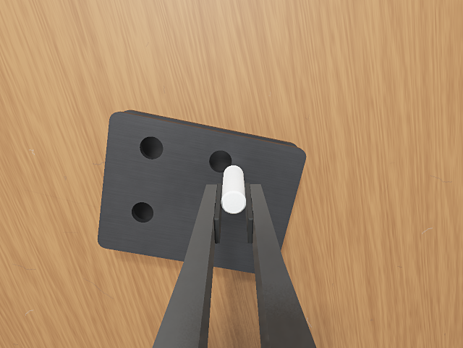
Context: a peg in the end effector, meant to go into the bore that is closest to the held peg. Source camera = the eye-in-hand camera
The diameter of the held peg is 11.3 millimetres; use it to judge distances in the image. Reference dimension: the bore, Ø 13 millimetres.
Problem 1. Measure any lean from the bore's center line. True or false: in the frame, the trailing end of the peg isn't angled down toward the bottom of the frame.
False

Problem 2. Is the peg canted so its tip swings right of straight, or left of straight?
Right

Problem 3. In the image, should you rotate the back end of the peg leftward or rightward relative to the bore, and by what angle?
Rightward, 1.7°

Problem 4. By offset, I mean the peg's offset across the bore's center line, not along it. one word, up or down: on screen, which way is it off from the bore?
down

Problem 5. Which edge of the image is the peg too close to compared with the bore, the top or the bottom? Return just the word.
bottom

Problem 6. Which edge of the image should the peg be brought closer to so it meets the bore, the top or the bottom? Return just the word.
top

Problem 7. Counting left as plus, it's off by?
-7 mm

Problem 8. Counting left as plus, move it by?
7 mm

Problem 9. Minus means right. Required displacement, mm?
7 mm
